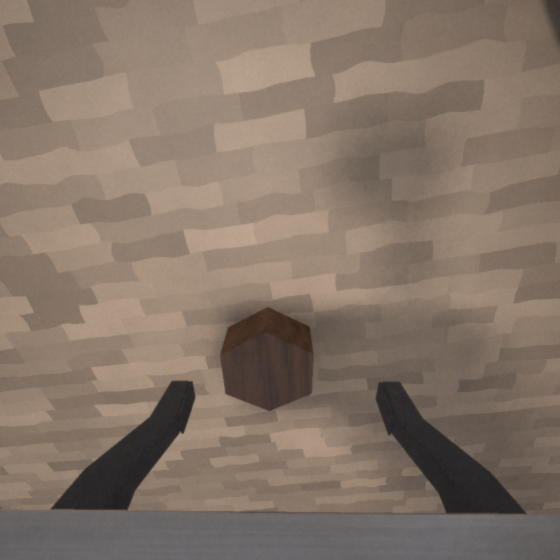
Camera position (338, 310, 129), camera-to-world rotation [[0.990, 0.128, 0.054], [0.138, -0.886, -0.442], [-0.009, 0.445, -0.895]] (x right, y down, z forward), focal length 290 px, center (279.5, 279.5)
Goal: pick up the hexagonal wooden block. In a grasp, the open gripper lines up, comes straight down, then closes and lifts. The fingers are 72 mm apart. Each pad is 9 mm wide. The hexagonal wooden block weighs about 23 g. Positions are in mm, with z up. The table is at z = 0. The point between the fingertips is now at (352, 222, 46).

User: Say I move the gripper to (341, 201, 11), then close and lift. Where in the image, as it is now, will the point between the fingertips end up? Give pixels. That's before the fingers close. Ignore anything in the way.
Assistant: (258, 364)

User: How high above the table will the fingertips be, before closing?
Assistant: 11 mm

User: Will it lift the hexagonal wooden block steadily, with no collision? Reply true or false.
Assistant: true
